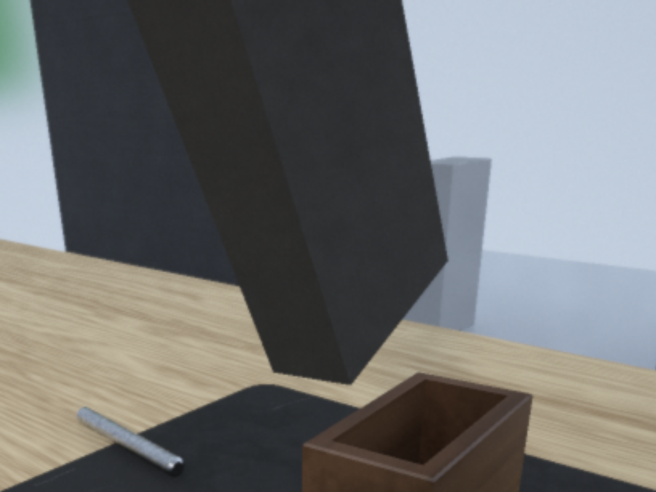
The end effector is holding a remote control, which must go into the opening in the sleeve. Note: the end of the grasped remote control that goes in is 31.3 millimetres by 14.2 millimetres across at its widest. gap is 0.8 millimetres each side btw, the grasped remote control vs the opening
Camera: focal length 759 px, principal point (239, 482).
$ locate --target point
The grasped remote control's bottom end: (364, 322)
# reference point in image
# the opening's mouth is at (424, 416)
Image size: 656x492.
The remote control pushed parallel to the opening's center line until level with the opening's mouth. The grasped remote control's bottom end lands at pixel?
(361, 414)

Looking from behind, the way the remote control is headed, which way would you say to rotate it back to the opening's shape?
Counterclockwise.

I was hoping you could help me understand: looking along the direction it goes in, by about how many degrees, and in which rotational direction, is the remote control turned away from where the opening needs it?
2° clockwise

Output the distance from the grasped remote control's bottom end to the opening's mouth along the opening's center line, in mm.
16 mm

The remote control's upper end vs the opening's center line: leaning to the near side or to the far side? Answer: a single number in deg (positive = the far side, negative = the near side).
-19

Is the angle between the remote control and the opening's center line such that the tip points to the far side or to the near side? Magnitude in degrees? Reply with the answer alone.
Far side, 19°

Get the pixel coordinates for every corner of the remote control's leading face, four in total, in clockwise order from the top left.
(377, 269), (437, 272), (349, 385), (288, 375)

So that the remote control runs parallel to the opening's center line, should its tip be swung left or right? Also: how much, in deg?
Left, 14°

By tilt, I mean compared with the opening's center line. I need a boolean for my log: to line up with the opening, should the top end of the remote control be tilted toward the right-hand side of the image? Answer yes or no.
yes

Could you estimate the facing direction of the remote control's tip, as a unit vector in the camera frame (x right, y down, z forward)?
[0.33, 0.68, 0.65]

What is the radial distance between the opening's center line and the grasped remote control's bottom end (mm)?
10 mm
